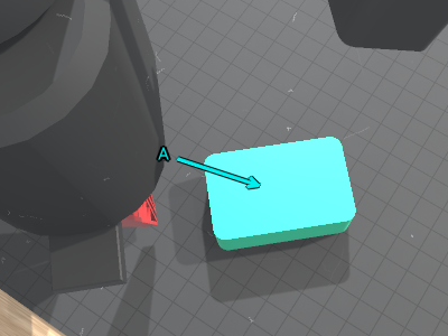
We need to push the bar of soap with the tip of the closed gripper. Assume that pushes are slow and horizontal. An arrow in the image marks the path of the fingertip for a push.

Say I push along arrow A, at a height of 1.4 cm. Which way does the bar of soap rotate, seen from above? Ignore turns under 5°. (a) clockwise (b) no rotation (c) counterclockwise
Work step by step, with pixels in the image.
The push goes from (178, 159) to (258, 185).
In the image, it goes mostly right.
The center of mass is at (278, 194).
The push's line passes through the center of mass.
Pushing right, through the center of mass, slides it with almost no turn.
Answer: b
